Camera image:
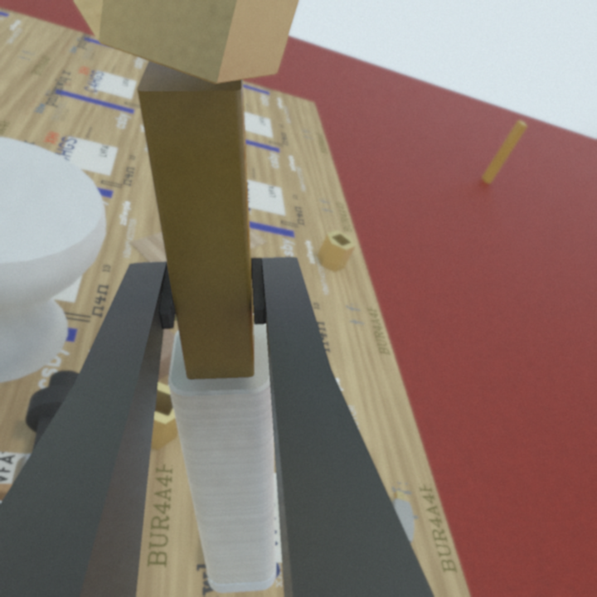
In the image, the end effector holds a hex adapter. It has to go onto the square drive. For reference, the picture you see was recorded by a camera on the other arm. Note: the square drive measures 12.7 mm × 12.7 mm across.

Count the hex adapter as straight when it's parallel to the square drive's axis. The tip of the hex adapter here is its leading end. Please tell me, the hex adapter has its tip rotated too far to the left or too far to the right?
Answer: Too far to the left.

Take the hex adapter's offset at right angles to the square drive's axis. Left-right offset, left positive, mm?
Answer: 1.4 mm
